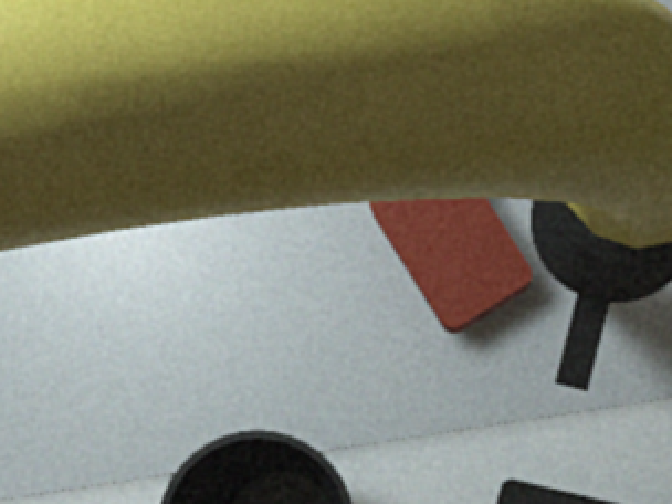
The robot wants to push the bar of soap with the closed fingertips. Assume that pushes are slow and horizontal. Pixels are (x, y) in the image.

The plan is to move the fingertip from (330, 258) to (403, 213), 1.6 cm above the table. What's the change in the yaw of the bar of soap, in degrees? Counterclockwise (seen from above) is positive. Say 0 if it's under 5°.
-18
